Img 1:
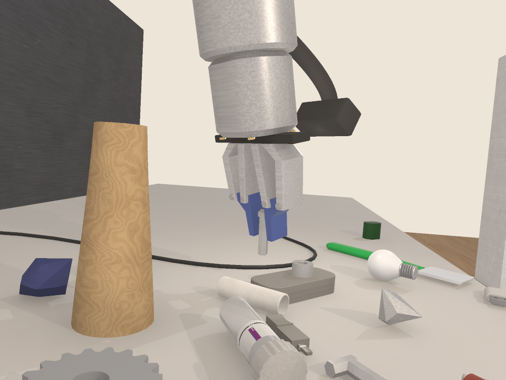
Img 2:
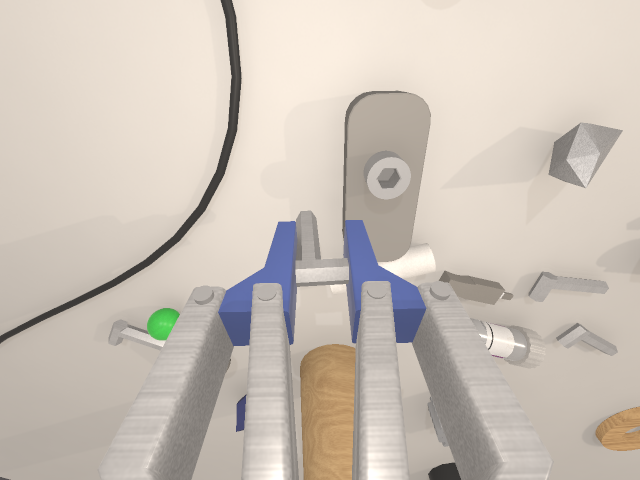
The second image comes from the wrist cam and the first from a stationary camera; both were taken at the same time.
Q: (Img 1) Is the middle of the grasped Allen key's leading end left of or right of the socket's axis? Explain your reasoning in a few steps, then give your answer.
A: Tip at (262, 254), socket at (302, 262)
Gap along the axis ≈ 1.1 mm
Pushed straight in, it lands at (262, 255)
Its miss has a component of 40.7 px left
Scale that way ≈ 1.29 px/mm
Offset = 40.7 / 1.29 = 31.6 mm
Answer: Left

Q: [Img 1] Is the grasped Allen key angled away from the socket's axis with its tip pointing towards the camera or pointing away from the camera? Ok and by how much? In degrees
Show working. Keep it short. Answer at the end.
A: If it were straight, the grasped Allen key would be seen about 76° from end-on
It's seen about 71° from end-on
Its rear end leans 76 - 71 = 5° towards the camera, so its tip points away from the camera
Answer: 5° away

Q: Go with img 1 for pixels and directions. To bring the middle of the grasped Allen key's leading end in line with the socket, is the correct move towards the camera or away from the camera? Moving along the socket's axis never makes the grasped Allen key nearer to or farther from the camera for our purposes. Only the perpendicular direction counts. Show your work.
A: Img 1: tip at (262, 254), socket at (302, 262)
Img 2: tip at (306, 217), socket at (388, 179)
Let g be the gap along the axis, d the offset away from img 1's camera, and s the offset to the right in img 1
s ≈ -31.7 mm
In img 1 it looks 3.6 mm out along the axis: 0.97 g + 0.25 d + 0.01 s = 3.6
In img 2 it looks -5.5 mm out along the axis: 0.39 g - 0.91 d - 0.16 s = -5.5
Solving: g = 0.9 mm, d = 12.0 mm
Answer: Towards

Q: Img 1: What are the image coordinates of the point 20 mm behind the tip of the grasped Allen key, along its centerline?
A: (263, 229)

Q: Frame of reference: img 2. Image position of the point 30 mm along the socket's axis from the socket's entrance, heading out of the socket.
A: (412, 214)

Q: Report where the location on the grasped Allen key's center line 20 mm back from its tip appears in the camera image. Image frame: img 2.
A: (308, 248)

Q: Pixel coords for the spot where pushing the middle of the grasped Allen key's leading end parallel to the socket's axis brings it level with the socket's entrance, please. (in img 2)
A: (306, 216)
